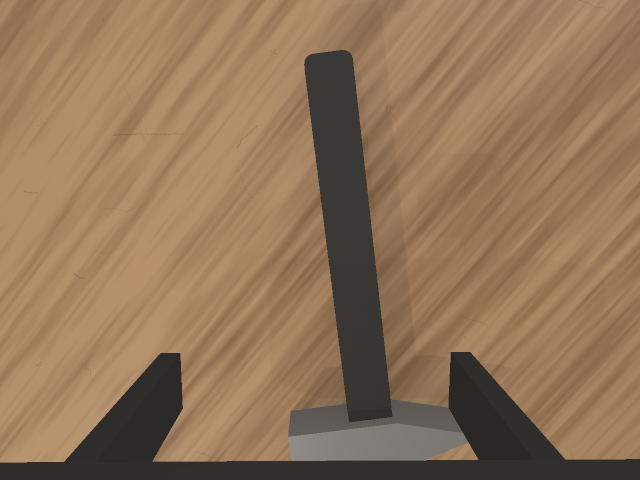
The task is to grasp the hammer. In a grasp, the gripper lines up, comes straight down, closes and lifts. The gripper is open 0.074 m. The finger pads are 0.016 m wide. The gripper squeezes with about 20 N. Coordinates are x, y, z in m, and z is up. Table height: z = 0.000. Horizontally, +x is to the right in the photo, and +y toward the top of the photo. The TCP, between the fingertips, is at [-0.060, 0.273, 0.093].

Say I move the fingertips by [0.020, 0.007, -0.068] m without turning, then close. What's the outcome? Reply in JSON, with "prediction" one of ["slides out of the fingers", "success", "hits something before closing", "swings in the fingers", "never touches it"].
{"prediction": "never touches it"}

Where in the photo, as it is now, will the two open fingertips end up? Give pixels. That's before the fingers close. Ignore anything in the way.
[275, 291] and [448, 291]
